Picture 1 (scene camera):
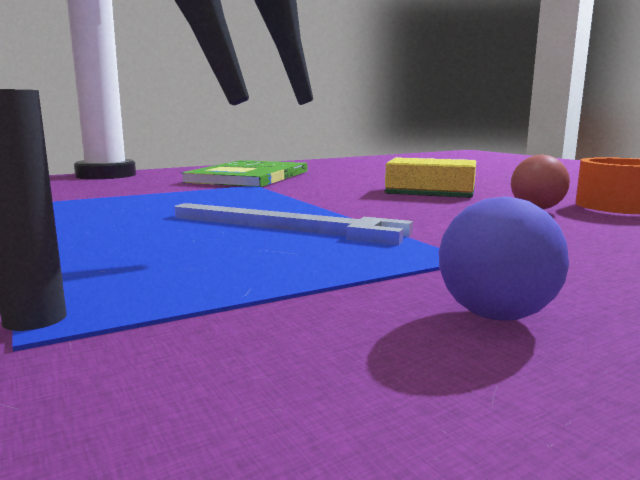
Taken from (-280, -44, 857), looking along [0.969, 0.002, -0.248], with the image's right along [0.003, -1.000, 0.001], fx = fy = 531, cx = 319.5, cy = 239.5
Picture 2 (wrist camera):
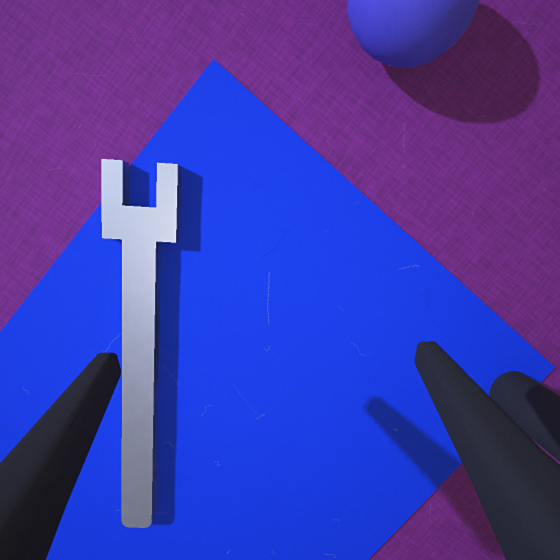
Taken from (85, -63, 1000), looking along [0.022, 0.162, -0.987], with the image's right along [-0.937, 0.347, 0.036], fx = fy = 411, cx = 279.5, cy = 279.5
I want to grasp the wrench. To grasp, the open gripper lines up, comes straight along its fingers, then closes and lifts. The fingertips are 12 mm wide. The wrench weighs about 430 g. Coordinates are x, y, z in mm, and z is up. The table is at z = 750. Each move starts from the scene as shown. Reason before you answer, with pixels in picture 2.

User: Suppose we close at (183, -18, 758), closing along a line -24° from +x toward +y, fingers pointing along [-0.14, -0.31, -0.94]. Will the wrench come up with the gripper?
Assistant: Open fingertips: (49, 337) and (228, 345)
Their height above the table: 8 mm
Way in: clear.
The fingers overlap it by 5 mm from their tips.
Width at the pads: 18 mm
Once gripped, the pads press on it head-on.
Weight: about 430 g
Center of mass: (140, 338)
The pads can hold that.
Answer: Yes

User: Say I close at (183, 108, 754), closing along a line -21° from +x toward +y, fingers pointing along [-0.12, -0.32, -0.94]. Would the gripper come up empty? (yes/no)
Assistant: Open fingertips: (136, 510) and (298, 508)
Their height above the table: 4 mm
Way in: a finger hits the wrench at (132, 527).
Answer: yes

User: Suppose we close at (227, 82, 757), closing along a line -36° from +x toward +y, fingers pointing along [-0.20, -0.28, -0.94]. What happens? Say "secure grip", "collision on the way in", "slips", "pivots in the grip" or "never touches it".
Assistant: Open fingertips: (56, 483) and (219, 519)
Their height above the table: 7 mm
Way in: clear.
The fingers overlap it by 7 mm from their tips.
Width at the pads: 21 mm
Once gripped, the pads press on it about 10° from head-on.
Weight: about 430 g
Center of mass: (140, 338)
That's more twist than the pads can resist.
Answer: pivots in the grip

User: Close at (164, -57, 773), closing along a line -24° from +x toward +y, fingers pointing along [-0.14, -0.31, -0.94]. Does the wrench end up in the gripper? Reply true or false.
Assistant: Open fingertips: (35, 268) and (232, 279)
Their height above the table: 23 mm
Way in: clear.
Between the pads: nothing. They close 11 mm short of it.
Answer: false

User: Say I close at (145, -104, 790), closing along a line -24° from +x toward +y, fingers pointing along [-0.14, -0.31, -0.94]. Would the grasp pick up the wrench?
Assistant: Open fingertips: (8, 168) and (229, 182)
Their height above the table: 40 mm
Way in: clear.
Between the pads: nothing. They close 28 mm short of it.
Answer: No.

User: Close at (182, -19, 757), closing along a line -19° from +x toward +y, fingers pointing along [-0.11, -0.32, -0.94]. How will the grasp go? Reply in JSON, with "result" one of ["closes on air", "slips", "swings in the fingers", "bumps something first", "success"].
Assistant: Open fingertips: (50, 341) and (229, 336)
Their height above the table: 7 mm
Way in: clear.
The fingers overlap it by 6 mm from their tips.
Width at the pads: 19 mm
Once gripped, the pads press on it about 5° from head-on.
Weight: about 430 g
Center of mass: (140, 338)
The pads can hold that.
Answer: {"result": "success"}
